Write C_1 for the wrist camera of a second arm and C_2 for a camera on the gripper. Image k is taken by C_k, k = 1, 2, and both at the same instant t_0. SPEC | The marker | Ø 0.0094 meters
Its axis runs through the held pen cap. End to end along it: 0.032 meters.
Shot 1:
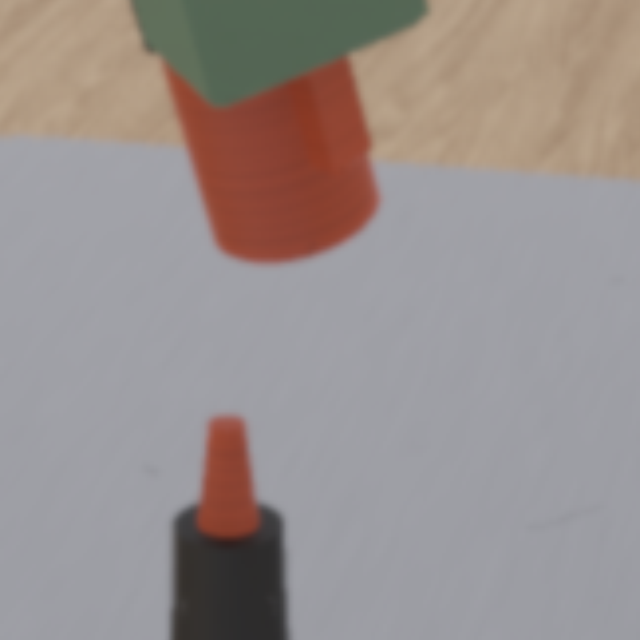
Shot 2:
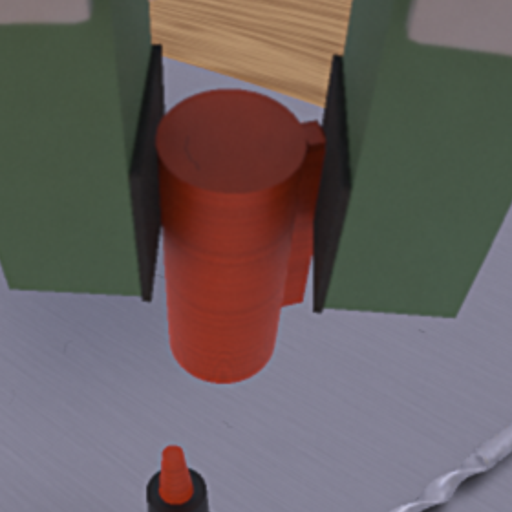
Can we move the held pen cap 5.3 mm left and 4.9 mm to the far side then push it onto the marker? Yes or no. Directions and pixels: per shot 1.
No. Swing the held pen cap's top 14° right and 9° to the far side, pivoting on its bottom. Then make that move, and guide it straight on.
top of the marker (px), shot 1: (226, 422)
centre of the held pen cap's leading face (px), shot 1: (297, 218)
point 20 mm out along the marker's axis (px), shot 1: (223, 169)
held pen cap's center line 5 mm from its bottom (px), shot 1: (280, 158)
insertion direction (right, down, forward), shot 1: [0.03, 0.94, 0.34]
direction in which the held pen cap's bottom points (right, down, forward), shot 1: [0.28, 0.85, 0.45]
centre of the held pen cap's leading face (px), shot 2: (222, 337)
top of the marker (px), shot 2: (172, 453)
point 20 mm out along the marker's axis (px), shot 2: (161, 341)
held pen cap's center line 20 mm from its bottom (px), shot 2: (227, 230)
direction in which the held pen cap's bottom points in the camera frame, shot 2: [0.01, 0.48, 0.88]
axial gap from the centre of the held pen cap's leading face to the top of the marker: 18.0 mm
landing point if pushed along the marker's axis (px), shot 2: (224, 437)
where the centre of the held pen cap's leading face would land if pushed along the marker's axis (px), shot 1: (298, 450)
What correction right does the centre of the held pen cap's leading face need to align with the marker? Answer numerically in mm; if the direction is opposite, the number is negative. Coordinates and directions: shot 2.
-6.9
